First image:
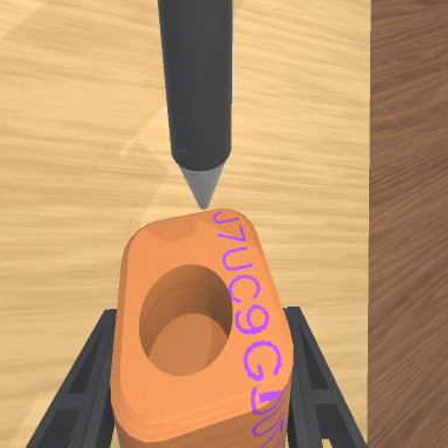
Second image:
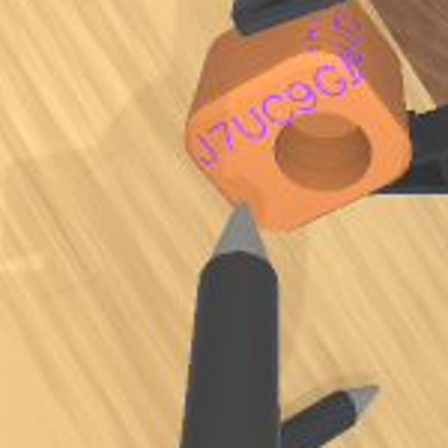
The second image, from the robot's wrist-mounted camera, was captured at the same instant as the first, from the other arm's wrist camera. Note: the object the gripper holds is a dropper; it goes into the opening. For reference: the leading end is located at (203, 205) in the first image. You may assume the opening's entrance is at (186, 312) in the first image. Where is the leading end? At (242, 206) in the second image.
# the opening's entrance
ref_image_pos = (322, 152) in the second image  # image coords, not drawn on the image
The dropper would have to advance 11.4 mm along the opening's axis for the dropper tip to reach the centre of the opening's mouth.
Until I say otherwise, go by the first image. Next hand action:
Tilt the dropper's tail end 6 deg further from the camera, pivoting on its leading end. Shift the dropper 4.3 mm to the left and 12.2 mm nearer to the camera. Then push it straight in.
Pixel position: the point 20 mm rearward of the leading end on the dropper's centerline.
(200, 130)
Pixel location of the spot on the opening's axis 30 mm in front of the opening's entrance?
(178, 181)
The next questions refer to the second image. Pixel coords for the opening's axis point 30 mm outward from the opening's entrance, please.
(316, 294)
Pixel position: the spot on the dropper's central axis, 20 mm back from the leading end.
(237, 304)
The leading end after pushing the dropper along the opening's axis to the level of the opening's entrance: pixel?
(250, 160)
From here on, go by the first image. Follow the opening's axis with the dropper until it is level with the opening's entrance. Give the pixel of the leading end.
(205, 245)
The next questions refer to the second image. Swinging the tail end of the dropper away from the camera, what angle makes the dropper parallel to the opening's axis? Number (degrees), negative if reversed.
3
